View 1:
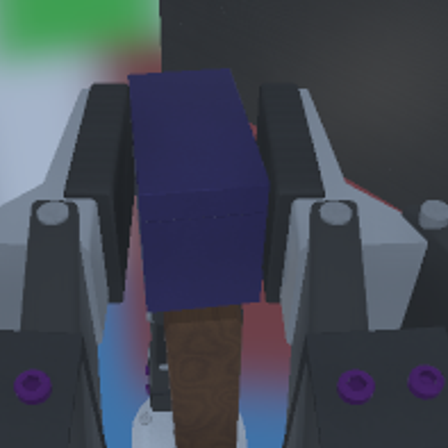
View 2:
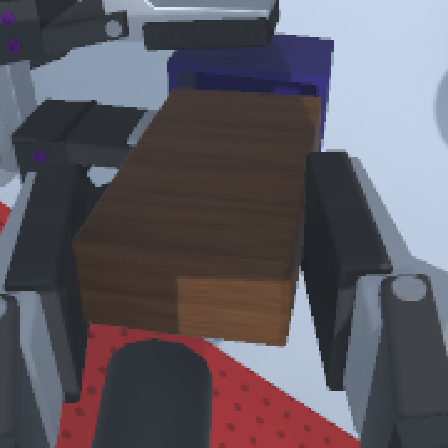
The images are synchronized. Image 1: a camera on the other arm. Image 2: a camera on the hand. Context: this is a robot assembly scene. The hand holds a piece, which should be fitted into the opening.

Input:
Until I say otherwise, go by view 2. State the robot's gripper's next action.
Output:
Turn the piece 3 degrees clockwise, as seen from its back end. Shift the piece 1.5 mm left and 2.1 mm away from the camera. Then slide it straight in.
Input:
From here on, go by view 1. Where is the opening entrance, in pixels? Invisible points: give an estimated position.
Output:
(191, 236)
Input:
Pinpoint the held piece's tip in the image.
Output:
(197, 266)
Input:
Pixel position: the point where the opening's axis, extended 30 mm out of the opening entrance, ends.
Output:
(191, 326)
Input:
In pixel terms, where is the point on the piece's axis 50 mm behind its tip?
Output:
(201, 389)
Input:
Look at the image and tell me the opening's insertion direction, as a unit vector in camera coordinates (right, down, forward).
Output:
[0.00, -0.81, -0.58]
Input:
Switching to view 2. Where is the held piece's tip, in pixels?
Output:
(246, 122)
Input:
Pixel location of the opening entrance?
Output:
(245, 108)
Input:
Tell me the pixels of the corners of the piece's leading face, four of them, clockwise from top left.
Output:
(177, 90), (317, 98), (314, 155), (180, 145)
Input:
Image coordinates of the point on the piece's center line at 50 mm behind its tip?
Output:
(201, 237)
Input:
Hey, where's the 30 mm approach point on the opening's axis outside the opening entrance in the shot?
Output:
(222, 165)
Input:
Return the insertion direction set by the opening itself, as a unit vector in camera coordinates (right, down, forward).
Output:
[0.22, -0.56, 0.80]
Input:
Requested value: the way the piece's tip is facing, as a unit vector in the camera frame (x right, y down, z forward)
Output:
[0.22, -0.54, 0.81]
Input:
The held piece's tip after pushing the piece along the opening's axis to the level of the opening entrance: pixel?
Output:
(253, 103)
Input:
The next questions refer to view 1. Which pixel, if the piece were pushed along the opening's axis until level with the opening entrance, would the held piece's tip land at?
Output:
(197, 229)
